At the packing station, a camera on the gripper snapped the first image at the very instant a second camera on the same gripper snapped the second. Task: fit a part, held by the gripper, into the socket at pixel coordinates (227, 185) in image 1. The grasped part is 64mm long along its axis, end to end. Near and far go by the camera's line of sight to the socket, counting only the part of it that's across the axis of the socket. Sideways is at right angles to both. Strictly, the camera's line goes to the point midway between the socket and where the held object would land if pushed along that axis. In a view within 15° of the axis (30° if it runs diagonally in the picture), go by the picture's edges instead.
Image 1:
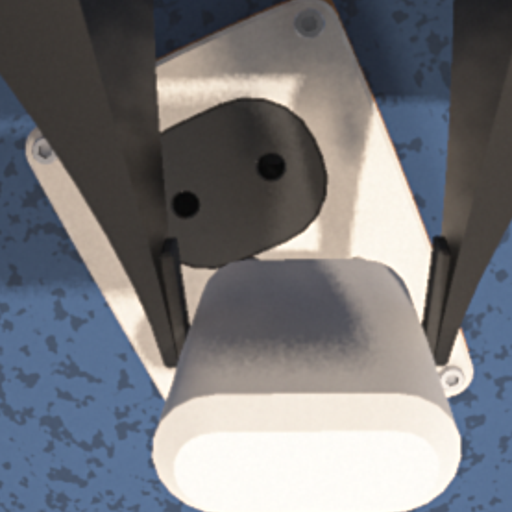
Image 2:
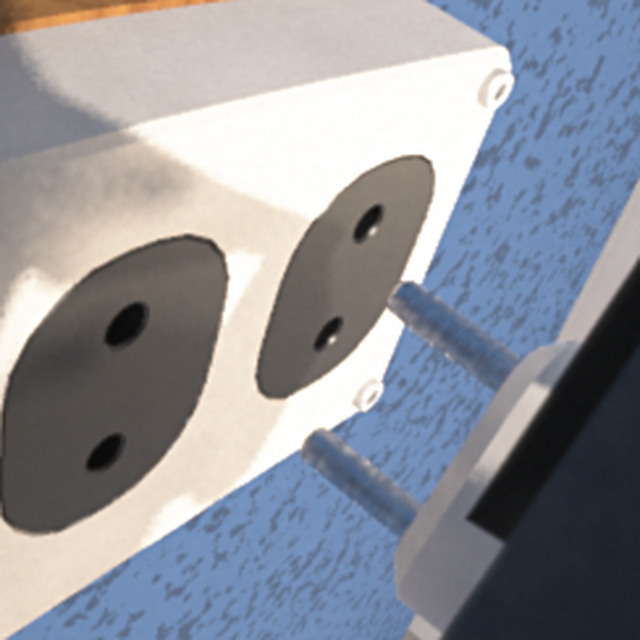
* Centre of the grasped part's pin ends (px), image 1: (305, 266)
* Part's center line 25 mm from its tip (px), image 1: (305, 321)
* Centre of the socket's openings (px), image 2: (115, 394)
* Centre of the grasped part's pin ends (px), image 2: (352, 368)
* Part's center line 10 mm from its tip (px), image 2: (424, 424)
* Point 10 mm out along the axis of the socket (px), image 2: (176, 451)
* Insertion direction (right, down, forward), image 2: [-0.80, -0.57, 0.20]
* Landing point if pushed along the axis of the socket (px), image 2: (237, 276)
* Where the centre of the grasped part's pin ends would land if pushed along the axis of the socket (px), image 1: (305, 238)
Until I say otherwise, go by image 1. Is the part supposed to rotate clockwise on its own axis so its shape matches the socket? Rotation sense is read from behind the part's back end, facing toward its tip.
No
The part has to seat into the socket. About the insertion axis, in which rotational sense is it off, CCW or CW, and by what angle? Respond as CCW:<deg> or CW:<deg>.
CW:22.7
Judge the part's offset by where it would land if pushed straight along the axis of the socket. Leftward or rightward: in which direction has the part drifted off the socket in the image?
Rightward
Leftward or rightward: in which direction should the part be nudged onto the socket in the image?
Leftward
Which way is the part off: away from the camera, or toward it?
away
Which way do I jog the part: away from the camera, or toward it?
toward
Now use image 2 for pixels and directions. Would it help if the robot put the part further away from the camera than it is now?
No
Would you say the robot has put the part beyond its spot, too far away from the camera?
Yes
